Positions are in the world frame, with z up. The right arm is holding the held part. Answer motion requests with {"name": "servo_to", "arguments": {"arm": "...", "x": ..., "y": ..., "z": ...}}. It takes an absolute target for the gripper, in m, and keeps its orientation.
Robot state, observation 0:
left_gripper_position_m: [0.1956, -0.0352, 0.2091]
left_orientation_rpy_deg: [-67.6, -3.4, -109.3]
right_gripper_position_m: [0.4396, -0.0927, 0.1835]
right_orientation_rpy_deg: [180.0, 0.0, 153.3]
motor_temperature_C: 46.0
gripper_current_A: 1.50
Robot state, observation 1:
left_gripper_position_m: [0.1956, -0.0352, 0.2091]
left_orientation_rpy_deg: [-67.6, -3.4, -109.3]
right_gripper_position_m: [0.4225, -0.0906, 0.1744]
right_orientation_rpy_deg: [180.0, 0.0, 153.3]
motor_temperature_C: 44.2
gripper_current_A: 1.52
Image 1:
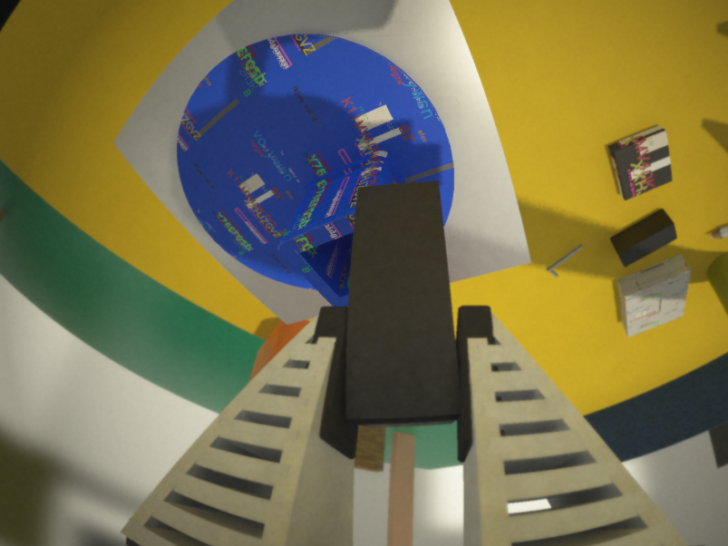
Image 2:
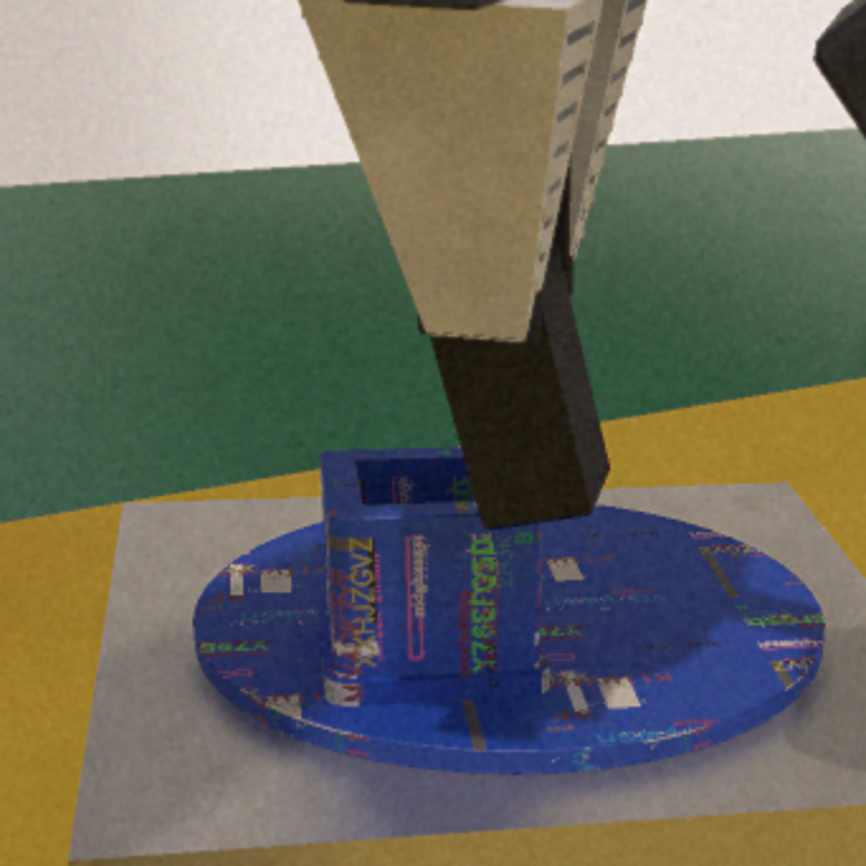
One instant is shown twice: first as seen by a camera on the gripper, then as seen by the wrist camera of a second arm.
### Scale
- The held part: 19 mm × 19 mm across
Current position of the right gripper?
[0.4225, -0.0906, 0.1744]
